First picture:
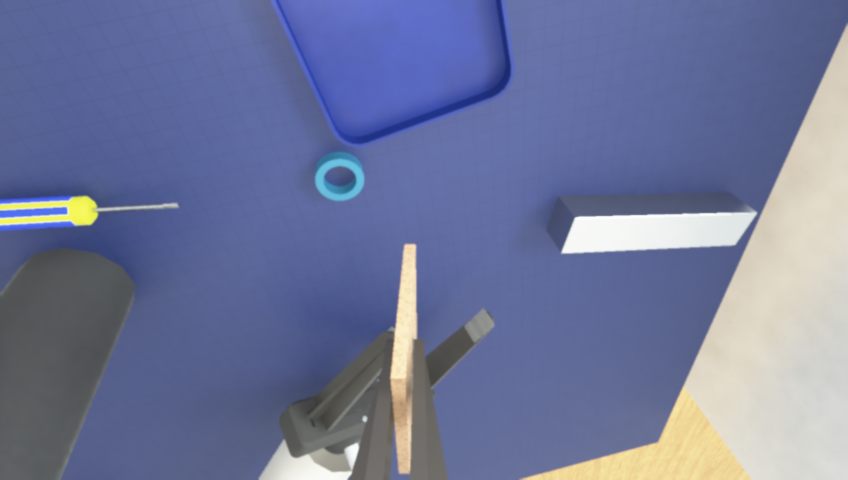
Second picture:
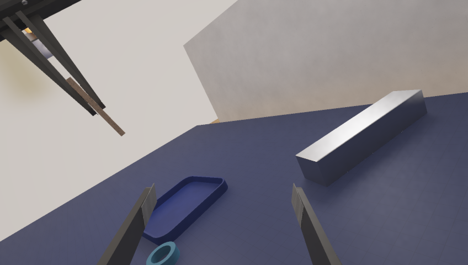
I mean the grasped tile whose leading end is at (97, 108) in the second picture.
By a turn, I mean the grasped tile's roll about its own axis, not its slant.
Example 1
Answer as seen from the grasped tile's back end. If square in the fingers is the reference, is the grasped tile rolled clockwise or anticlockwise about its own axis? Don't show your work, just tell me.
clockwise
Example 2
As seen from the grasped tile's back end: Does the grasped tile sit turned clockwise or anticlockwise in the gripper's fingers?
clockwise
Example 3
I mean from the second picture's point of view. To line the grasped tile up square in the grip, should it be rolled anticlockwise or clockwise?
clockwise
